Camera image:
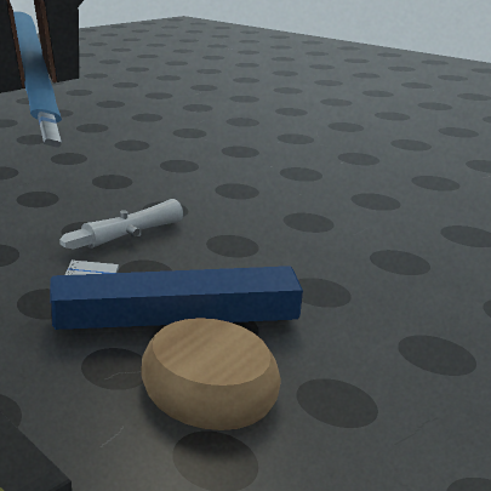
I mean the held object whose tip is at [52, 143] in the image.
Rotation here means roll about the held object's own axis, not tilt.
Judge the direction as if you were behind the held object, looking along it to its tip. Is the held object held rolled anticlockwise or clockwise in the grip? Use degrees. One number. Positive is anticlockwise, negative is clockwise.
26
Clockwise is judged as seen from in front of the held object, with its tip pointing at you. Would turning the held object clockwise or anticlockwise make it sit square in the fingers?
anticlockwise
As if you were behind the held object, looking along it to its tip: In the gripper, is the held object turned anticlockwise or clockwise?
anticlockwise
